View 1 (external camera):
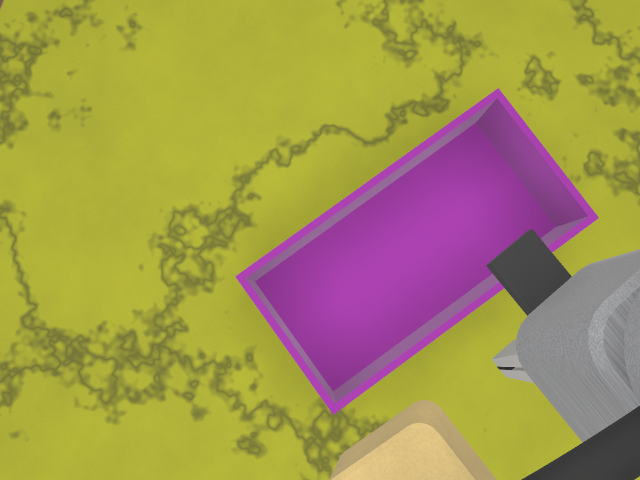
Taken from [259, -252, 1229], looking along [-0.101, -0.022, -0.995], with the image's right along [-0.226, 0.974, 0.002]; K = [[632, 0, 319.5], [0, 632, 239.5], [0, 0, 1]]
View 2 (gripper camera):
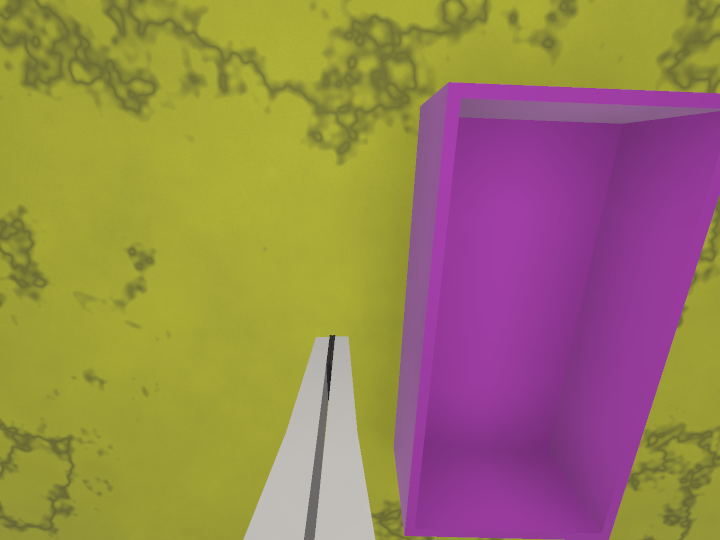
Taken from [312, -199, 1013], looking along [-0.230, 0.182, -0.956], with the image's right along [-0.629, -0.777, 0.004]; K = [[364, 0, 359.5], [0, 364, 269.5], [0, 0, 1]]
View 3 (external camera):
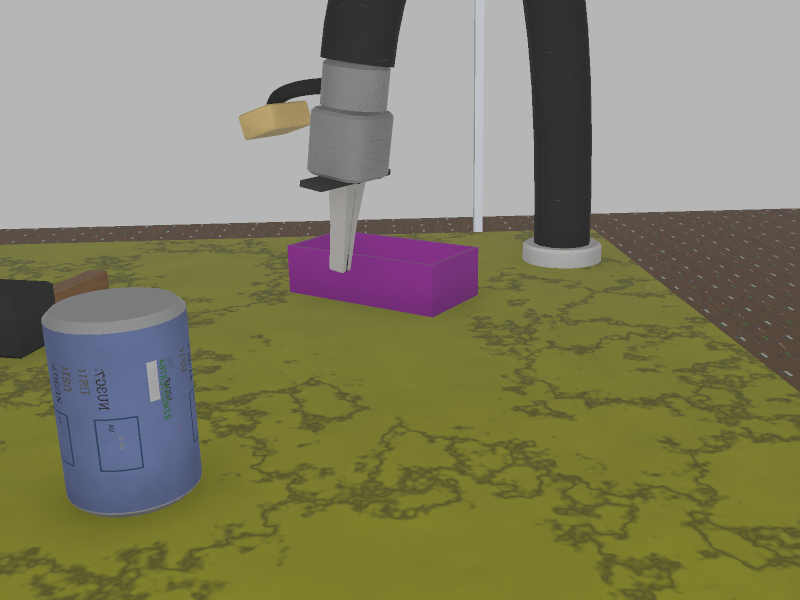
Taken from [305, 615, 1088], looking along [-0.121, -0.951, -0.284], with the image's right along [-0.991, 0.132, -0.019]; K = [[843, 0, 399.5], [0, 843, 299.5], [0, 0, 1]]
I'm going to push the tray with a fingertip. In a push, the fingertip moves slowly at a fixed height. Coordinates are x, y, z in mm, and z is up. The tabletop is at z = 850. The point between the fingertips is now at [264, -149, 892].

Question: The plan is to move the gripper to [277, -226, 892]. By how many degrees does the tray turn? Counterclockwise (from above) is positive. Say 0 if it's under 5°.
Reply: -14

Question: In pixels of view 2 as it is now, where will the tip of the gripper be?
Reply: [487, 190]

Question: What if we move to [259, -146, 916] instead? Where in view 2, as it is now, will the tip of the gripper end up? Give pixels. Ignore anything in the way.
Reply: [331, 404]

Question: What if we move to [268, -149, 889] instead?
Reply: [326, 339]
